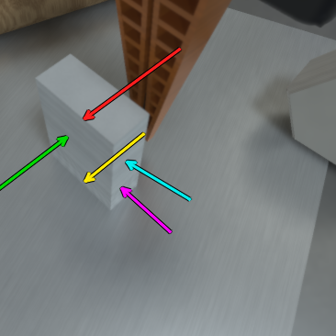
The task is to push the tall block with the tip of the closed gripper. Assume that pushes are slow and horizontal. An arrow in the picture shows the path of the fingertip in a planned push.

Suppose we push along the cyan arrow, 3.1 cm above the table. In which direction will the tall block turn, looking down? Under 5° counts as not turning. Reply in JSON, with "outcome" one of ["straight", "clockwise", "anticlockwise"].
{"outcome": "straight"}
